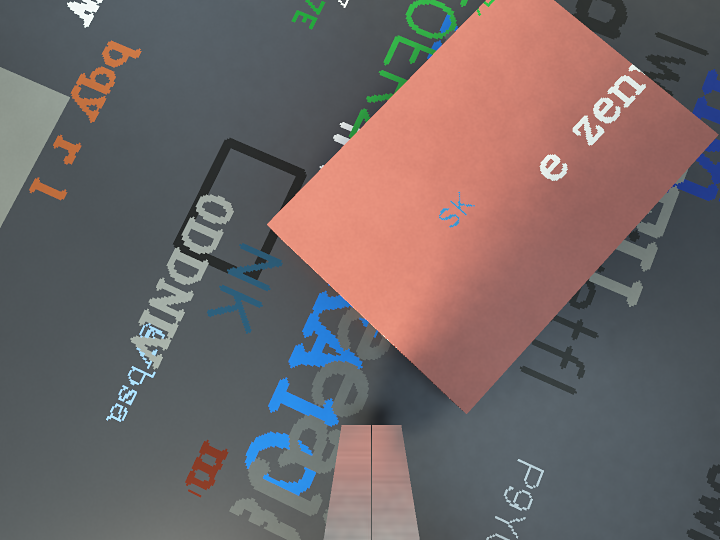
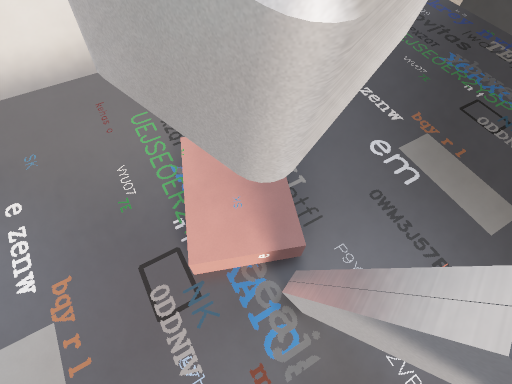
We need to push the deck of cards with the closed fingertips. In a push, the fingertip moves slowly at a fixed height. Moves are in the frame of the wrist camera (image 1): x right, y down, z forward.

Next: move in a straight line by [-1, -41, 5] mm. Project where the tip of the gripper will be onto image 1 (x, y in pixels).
[366, 271]

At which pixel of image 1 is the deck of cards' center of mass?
[484, 190]

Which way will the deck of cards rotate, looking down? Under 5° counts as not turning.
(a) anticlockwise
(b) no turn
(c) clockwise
c

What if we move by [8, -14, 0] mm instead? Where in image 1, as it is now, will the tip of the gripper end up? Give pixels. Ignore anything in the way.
[405, 386]
